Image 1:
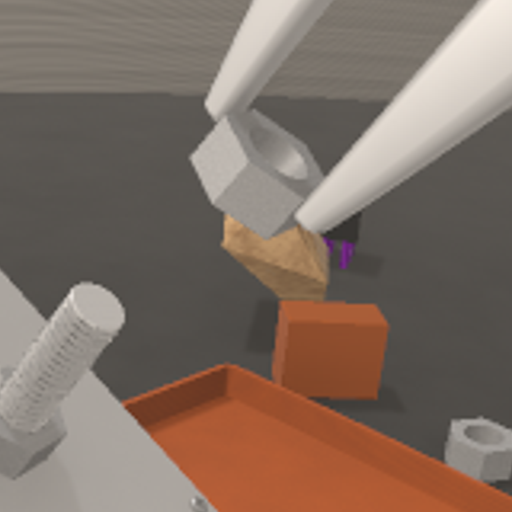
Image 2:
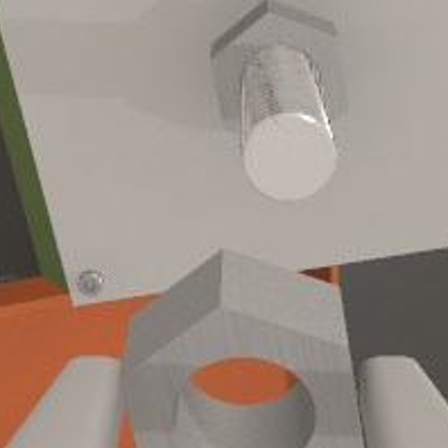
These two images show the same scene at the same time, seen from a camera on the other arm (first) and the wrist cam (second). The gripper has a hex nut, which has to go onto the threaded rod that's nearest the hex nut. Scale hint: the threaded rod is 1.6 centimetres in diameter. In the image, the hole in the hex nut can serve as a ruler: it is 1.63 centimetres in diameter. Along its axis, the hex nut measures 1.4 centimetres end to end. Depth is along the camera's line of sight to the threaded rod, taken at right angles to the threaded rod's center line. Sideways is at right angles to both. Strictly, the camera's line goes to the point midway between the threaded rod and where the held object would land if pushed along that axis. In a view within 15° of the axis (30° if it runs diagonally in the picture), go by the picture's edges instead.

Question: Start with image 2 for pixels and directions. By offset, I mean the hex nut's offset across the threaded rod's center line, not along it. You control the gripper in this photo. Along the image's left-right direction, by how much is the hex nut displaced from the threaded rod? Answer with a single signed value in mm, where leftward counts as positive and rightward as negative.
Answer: +7.8 mm

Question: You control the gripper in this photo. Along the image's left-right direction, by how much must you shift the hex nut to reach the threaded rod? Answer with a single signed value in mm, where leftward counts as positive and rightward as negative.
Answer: -7.8 mm

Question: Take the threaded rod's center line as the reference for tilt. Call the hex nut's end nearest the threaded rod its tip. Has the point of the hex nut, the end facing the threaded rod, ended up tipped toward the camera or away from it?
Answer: Toward the camera

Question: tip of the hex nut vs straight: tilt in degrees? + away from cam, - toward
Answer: -3°

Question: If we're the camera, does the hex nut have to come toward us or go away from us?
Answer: toward us

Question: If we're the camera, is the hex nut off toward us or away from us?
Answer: away from us

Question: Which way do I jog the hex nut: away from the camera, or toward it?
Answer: toward
